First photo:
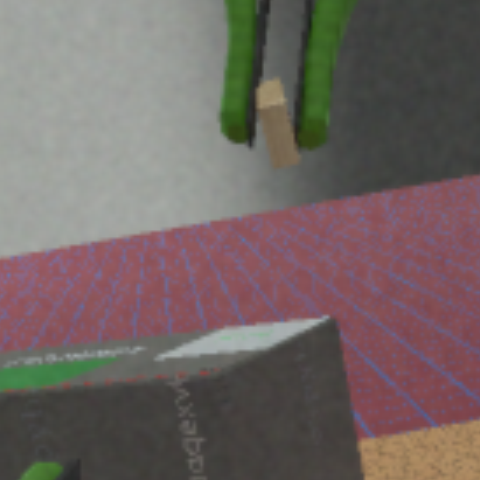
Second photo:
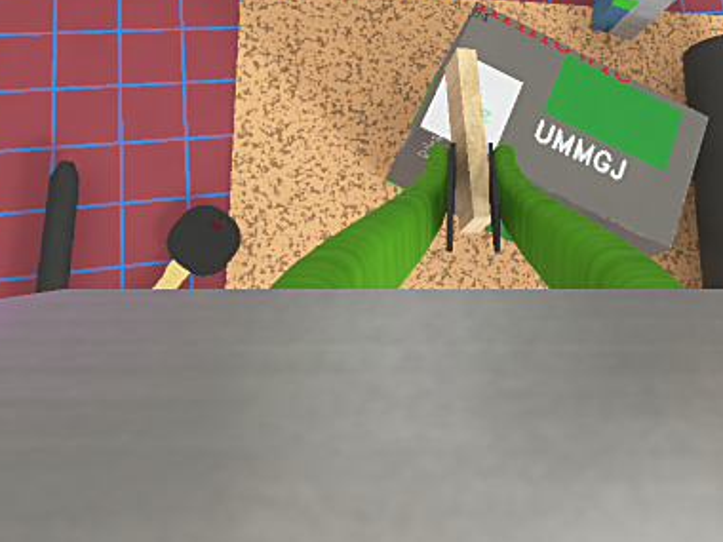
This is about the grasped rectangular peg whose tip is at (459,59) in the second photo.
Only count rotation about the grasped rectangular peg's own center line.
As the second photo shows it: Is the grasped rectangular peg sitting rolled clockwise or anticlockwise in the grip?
Clockwise

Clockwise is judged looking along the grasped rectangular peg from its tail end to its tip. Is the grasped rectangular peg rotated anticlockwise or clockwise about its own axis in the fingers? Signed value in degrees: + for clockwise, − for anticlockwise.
+18

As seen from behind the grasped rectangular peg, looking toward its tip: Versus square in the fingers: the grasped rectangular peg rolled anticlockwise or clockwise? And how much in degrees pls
Clockwise, 18°

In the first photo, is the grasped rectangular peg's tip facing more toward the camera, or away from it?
Toward

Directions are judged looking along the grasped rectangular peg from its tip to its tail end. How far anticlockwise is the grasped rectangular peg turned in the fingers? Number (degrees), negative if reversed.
+18
